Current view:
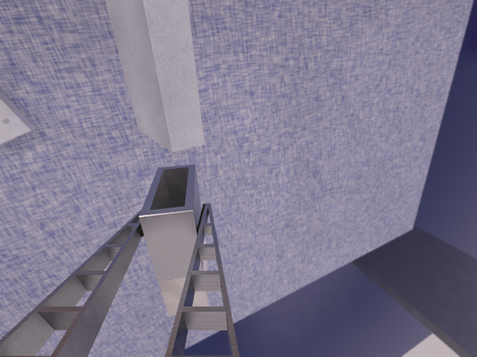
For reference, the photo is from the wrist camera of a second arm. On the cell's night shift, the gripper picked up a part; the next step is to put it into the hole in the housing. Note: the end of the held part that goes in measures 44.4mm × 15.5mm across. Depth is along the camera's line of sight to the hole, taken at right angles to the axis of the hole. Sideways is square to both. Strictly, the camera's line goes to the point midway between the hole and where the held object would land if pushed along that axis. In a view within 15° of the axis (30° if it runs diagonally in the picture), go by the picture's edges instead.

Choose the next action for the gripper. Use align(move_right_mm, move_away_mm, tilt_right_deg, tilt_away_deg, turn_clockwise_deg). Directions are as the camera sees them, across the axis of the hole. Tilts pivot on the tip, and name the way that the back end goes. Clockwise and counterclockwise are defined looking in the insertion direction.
align(-2.5, 1.4, 1, 0, 30)
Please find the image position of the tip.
(168, 138)
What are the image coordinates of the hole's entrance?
(172, 185)
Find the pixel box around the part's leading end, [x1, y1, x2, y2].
[141, 127, 201, 153]
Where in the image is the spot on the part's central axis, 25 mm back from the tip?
(158, 84)
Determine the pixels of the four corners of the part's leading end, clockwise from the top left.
(141, 131), (164, 127), (201, 145), (173, 153)
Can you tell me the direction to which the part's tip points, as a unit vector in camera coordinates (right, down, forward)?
[0.02, 0.87, 0.48]
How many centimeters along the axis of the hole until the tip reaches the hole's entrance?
2.78 cm
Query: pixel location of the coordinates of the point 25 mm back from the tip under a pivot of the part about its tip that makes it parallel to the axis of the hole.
(158, 84)
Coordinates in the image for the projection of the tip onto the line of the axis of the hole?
(163, 137)
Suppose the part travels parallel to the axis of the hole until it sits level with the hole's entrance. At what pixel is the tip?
(177, 185)
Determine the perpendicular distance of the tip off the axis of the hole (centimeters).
0.29
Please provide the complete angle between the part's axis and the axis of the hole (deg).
1
